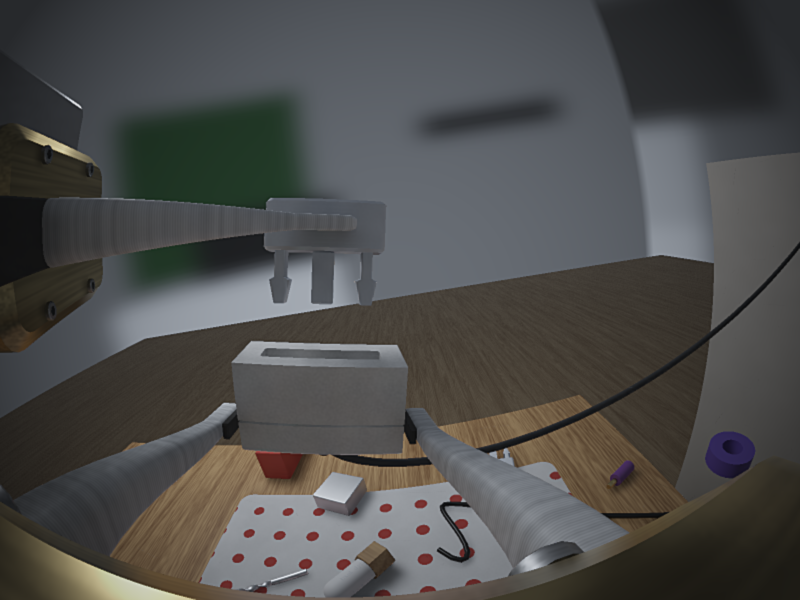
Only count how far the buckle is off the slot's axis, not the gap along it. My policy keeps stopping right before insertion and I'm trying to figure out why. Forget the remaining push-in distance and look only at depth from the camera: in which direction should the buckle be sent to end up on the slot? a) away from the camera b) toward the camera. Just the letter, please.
b
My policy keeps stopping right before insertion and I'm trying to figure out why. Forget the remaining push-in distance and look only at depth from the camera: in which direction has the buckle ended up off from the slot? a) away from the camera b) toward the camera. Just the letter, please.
a
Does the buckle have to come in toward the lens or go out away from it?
in
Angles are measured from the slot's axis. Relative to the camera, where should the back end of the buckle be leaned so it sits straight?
Toward the camera
